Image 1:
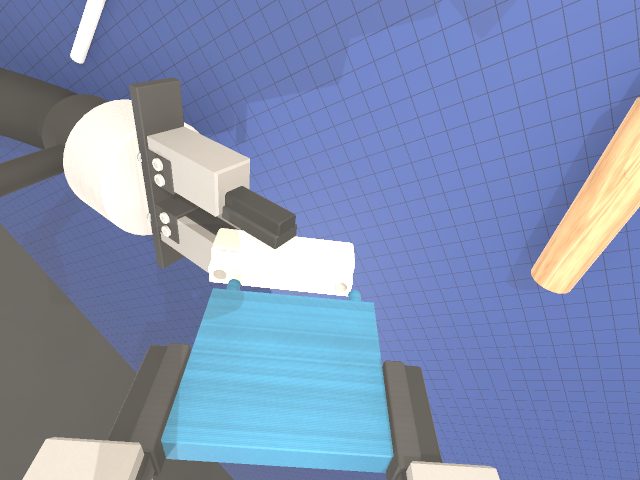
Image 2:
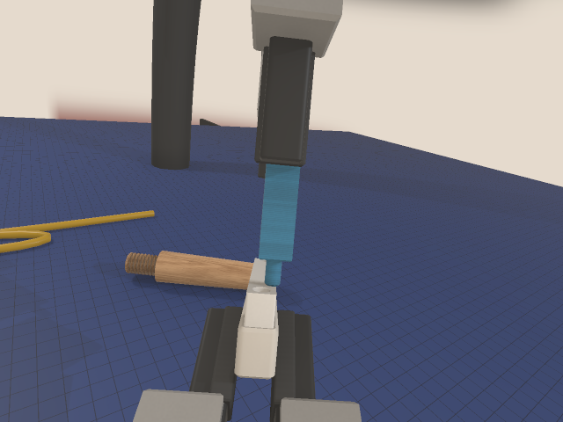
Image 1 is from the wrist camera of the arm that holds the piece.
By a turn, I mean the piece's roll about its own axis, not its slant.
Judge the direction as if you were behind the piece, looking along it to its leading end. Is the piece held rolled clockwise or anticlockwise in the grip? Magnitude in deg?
0 deg
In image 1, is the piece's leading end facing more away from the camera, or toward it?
away
